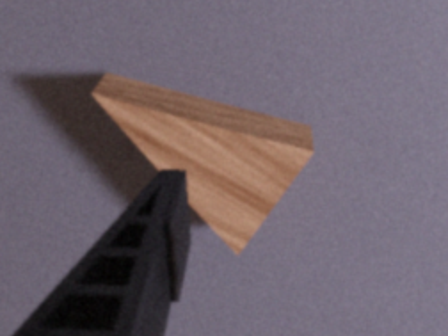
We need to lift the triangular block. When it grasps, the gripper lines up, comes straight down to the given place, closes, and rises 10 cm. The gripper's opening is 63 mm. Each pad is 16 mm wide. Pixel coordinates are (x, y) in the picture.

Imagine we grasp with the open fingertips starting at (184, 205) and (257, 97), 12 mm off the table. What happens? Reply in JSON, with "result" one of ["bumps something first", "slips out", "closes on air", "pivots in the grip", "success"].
{"result": "success"}
